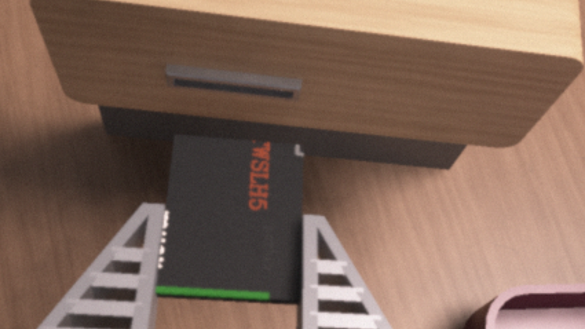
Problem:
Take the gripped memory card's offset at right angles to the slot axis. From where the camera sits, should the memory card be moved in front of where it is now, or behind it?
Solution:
behind
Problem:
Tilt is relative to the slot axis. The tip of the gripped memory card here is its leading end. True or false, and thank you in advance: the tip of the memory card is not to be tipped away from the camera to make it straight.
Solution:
True
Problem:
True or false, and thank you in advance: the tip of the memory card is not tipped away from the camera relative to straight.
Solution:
False
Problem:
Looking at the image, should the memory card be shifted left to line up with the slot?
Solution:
Yes
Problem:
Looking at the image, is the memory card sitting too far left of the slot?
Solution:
No
